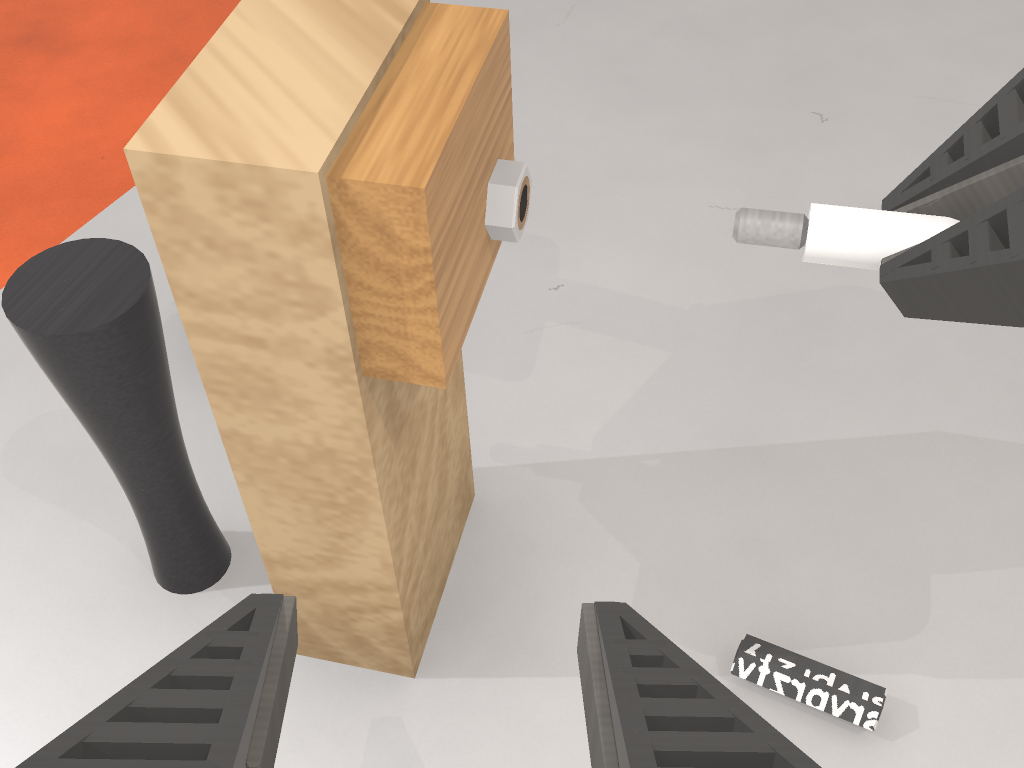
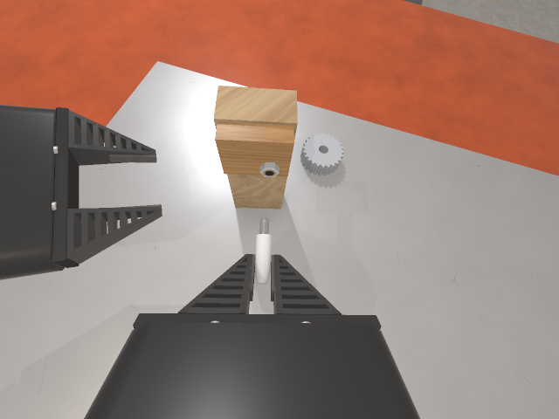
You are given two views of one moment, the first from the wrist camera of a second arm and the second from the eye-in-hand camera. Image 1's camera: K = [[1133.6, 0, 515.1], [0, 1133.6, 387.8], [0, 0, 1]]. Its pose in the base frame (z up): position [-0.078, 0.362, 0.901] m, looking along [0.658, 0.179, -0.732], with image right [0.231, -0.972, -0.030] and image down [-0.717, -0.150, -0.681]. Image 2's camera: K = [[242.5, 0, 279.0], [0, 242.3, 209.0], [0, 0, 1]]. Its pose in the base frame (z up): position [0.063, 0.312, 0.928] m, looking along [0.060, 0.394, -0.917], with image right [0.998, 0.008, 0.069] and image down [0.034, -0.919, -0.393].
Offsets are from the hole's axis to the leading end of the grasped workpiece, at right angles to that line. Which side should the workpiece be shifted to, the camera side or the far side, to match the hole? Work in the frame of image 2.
The far side, 2.7 mm.
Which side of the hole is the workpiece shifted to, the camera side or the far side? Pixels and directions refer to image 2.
The camera side, 2.7 mm.
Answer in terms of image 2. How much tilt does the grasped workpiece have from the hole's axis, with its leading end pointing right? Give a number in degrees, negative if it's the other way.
0
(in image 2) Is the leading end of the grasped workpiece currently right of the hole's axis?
no
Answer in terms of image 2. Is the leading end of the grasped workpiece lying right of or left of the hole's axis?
left
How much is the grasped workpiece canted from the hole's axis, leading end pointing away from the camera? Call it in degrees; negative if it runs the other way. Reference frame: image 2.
+1
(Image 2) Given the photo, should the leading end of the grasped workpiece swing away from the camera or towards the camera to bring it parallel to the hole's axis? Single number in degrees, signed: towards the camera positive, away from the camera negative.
+1
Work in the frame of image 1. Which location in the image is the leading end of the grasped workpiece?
(734, 224)
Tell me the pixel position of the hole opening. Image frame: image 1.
(523, 203)
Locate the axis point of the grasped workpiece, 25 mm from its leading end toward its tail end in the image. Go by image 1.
(901, 242)
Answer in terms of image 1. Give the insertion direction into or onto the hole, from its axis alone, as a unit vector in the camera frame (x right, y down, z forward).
[-0.97, -0.15, 0.18]
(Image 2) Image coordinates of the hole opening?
(269, 173)
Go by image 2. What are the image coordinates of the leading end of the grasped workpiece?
(264, 218)
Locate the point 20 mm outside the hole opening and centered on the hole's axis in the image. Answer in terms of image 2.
(268, 200)
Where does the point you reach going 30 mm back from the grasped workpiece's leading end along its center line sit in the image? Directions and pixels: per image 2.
(262, 268)
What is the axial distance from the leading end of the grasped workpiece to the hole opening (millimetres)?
34.1 mm
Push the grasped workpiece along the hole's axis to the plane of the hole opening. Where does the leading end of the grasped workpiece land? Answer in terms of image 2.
(266, 170)
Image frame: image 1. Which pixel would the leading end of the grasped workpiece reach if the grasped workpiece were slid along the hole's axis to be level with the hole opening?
(519, 198)
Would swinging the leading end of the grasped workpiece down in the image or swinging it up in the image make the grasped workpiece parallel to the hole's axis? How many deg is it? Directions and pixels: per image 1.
up, 1°
